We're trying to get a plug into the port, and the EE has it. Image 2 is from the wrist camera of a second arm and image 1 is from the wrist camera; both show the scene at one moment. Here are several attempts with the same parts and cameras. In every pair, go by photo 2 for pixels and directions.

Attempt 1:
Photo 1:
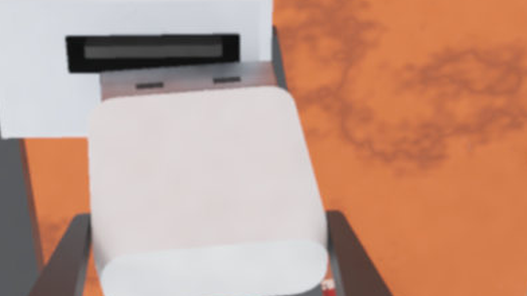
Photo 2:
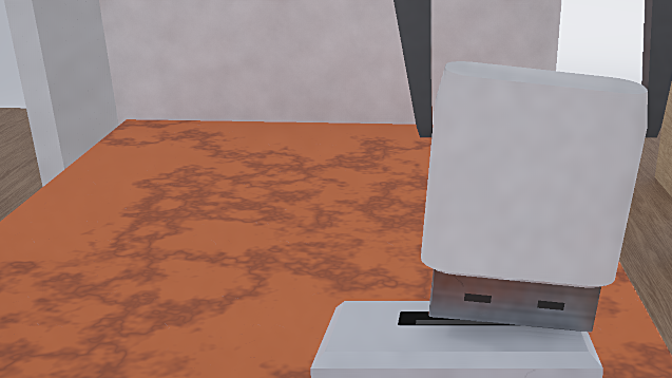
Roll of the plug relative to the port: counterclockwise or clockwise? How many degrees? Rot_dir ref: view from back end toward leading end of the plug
0 degrees
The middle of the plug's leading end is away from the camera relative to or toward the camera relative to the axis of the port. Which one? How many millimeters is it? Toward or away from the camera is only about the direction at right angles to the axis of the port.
Toward, 4.4 mm
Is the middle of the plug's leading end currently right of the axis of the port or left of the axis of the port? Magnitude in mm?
Right, 6.2 mm
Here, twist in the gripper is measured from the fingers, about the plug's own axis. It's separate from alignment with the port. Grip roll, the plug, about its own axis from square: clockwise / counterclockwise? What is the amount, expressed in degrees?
0 degrees
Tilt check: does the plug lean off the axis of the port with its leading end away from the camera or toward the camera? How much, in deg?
Away, 8 degrees
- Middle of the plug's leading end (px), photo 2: x=509, y=315

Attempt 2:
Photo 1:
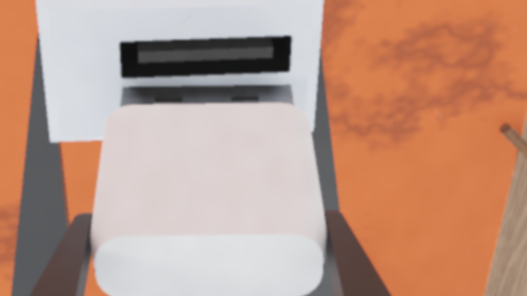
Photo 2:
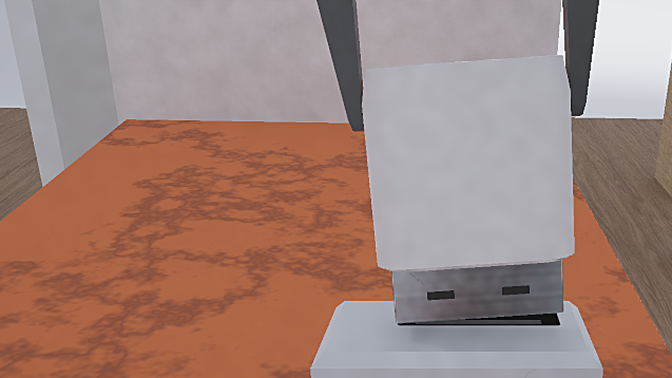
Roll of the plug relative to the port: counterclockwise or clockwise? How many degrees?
Counterclockwise, 1 degree
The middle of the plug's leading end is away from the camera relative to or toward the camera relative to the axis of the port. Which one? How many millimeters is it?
Toward, 7.5 mm
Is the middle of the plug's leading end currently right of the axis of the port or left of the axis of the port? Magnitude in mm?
Right, 0.1 mm
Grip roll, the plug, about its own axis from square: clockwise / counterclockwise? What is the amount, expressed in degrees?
0 degrees
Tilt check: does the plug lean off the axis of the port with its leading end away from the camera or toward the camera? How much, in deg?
Toward, 2 degrees
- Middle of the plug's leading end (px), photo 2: x=479, y=312

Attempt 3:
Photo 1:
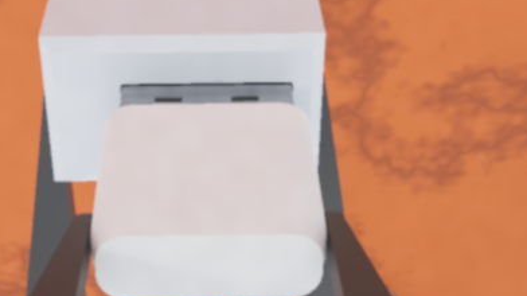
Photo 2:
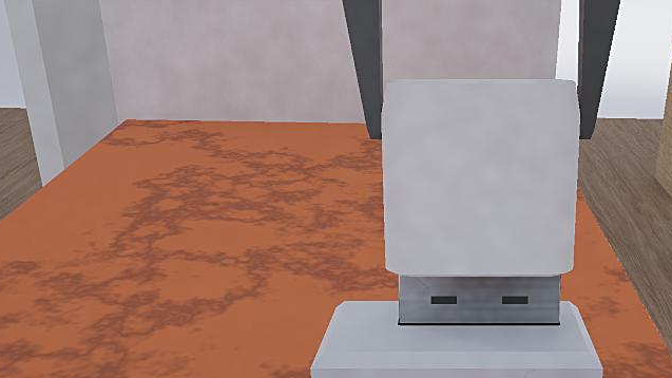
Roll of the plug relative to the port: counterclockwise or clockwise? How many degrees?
0 degrees
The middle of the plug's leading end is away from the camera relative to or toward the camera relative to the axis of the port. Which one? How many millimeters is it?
0.0 mm
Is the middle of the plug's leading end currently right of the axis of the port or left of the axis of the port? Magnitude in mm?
0.0 mm
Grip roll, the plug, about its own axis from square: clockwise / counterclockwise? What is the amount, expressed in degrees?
0 degrees
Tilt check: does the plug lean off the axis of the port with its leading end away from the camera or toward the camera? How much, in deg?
0 degrees
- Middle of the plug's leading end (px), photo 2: x=478, y=317

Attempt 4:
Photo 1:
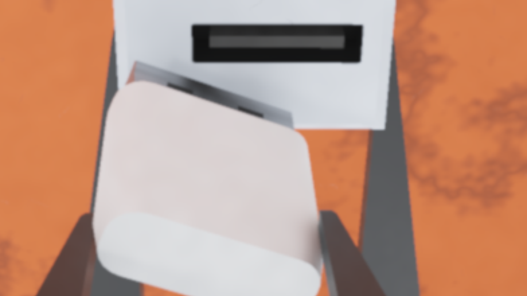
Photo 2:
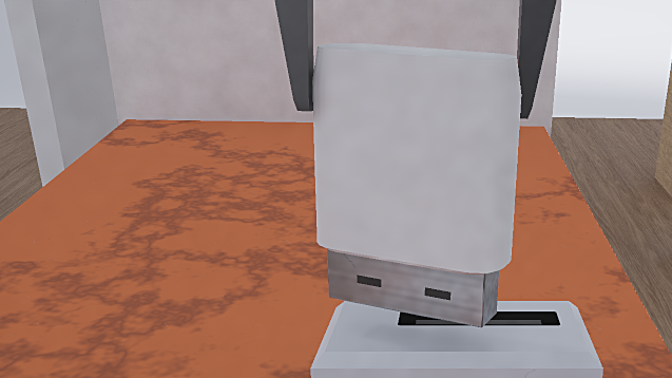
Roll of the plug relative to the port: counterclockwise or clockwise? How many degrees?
Clockwise, 22 degrees
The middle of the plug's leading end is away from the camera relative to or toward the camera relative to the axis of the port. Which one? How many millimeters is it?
Toward, 9.1 mm
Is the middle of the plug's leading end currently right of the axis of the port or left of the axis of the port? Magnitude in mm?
Left, 13.0 mm
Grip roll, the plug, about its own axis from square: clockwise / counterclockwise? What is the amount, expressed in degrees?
Clockwise, 22 degrees
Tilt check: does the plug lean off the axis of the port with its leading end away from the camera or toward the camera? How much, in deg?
Away, 3 degrees
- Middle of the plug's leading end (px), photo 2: x=411, y=305

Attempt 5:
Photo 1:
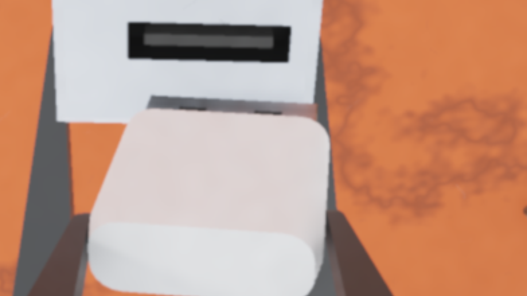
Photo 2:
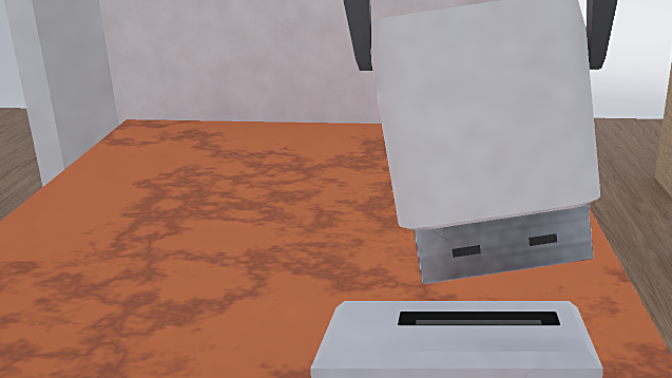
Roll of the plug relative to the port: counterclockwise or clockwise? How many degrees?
Counterclockwise, 3 degrees
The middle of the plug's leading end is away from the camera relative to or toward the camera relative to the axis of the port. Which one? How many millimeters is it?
Toward, 8.6 mm
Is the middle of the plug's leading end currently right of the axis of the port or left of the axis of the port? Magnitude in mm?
Right, 5.1 mm
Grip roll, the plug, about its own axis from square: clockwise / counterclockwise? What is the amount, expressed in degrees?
0 degrees
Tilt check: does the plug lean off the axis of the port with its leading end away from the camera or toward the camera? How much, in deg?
0 degrees
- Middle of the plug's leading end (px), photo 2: x=505, y=266

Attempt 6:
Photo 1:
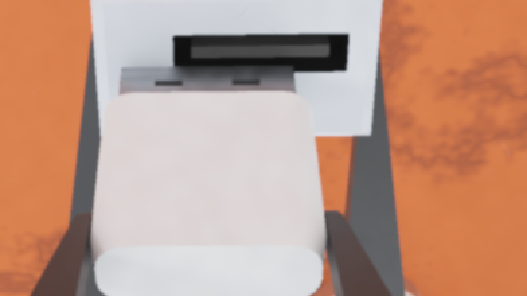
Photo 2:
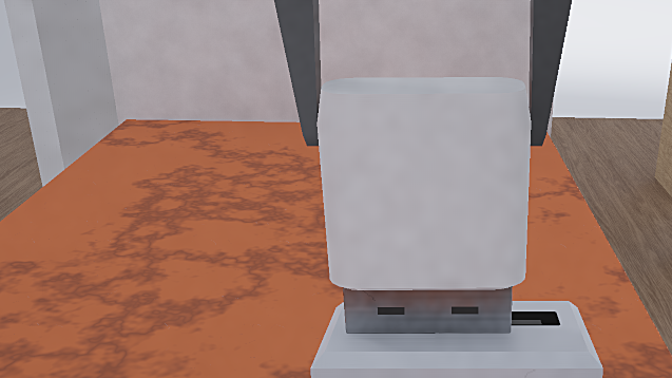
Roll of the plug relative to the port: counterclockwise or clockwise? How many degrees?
0 degrees
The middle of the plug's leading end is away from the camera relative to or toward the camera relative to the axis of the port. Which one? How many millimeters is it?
Toward, 5.4 mm
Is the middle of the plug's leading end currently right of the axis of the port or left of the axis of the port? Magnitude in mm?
Left, 9.8 mm
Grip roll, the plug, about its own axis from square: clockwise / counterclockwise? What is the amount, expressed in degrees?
0 degrees
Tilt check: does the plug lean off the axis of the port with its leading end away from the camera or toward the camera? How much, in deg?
Away, 8 degrees
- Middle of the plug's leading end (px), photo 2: x=429, y=324
